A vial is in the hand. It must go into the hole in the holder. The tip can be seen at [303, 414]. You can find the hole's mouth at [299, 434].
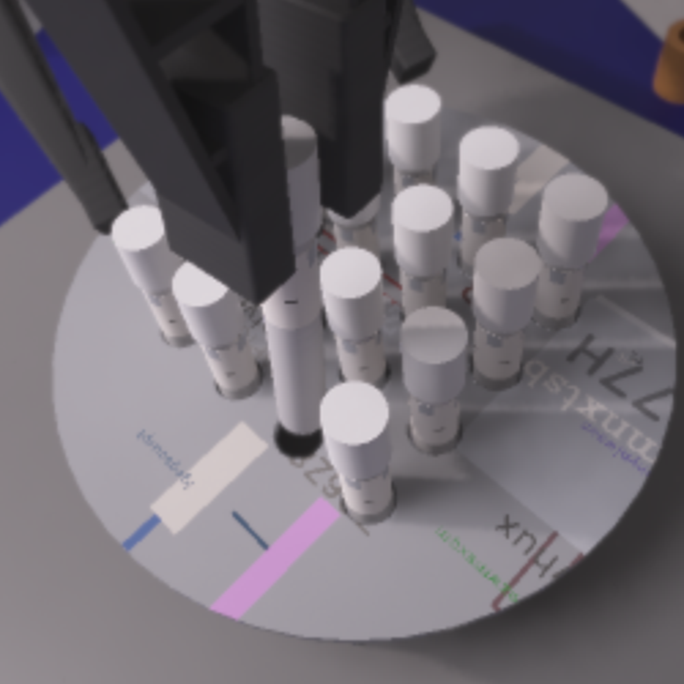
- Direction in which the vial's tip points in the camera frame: [0.10, 0.67, 0.74]
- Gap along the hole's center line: 17.4 mm
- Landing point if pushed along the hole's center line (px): [314, 453]
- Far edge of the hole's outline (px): [293, 412]
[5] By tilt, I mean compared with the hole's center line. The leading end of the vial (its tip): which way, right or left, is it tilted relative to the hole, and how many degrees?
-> Left, 5.0°
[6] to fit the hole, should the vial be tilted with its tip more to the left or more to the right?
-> right
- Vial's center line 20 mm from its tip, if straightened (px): [288, 360]
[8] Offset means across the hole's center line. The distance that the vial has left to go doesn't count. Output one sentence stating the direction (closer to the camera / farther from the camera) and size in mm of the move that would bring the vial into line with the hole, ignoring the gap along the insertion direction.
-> Move it 4.9 mm farther from the camera.
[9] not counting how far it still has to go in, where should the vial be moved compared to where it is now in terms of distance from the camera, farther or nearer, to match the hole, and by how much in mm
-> farther, 4.9 mm
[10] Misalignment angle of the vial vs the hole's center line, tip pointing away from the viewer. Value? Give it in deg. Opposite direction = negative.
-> -4.0
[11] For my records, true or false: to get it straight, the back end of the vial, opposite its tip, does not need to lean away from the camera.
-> True
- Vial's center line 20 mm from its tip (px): [296, 350]
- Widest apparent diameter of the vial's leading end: 44 px
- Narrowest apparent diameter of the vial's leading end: 39 px
